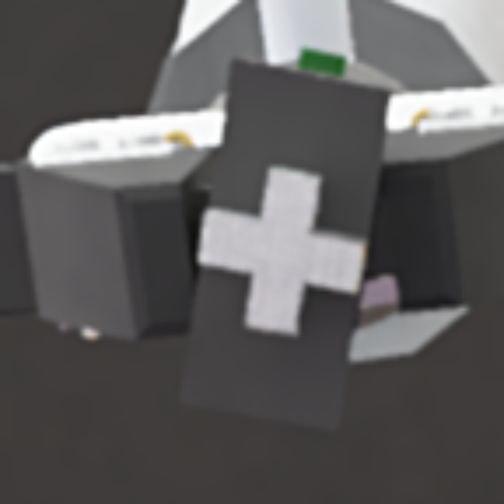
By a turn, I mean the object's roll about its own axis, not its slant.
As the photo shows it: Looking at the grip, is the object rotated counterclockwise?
no
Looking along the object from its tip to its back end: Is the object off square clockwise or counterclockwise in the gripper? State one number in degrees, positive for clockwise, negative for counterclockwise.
16
